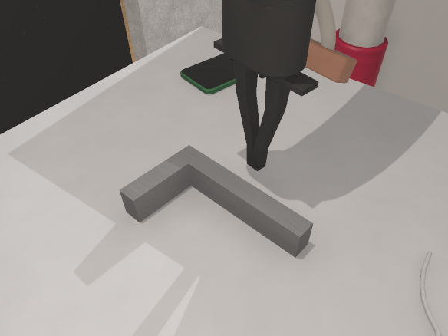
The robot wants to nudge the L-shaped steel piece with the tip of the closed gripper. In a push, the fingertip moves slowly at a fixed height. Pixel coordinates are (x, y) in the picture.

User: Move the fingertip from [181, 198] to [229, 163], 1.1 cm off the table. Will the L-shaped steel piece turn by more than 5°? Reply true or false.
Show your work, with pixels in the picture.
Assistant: In the picture, it goes mostly right.
The center of mass is at [213, 194]. Projected to the push's height, it's at [214, 198].
The push's line passes above the center of mass.
Pushing right, above the center of mass, turns it clockwise.
Answer: true
